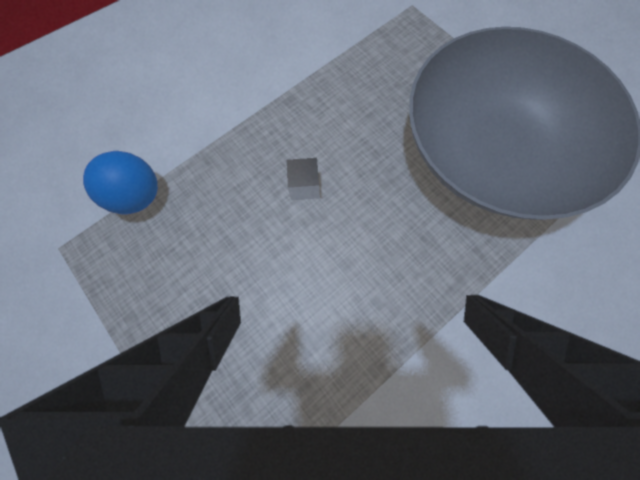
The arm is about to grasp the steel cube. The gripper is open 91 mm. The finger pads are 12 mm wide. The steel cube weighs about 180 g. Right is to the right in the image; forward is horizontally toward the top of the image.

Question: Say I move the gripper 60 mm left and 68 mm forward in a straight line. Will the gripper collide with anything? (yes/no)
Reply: no
